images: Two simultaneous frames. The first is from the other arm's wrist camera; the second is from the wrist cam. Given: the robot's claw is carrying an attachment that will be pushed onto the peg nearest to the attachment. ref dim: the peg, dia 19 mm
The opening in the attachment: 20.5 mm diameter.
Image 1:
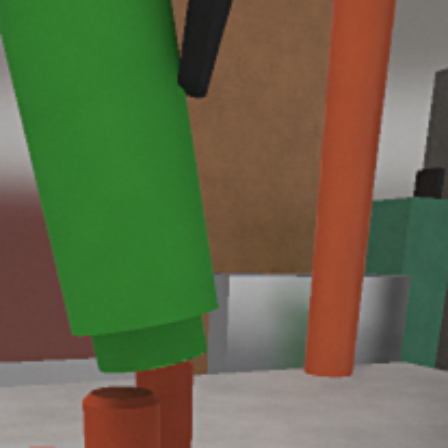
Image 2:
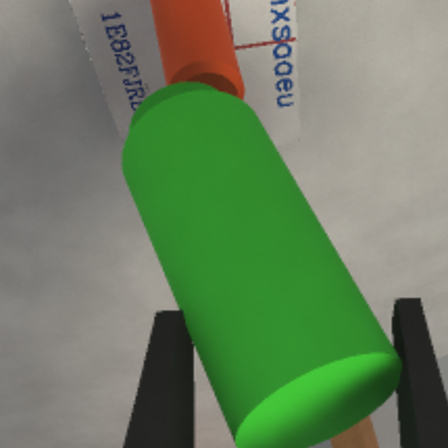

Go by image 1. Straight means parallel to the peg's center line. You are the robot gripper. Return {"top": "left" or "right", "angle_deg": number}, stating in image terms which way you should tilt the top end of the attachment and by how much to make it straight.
{"top": "right", "angle_deg": 11}
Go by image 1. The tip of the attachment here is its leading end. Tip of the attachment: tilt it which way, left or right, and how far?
11° to the left
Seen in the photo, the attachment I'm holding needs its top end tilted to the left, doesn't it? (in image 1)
No
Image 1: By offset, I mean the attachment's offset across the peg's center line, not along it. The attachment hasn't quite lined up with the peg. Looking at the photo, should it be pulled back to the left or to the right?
It should be pulled back to the left.
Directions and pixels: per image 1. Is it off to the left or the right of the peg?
right
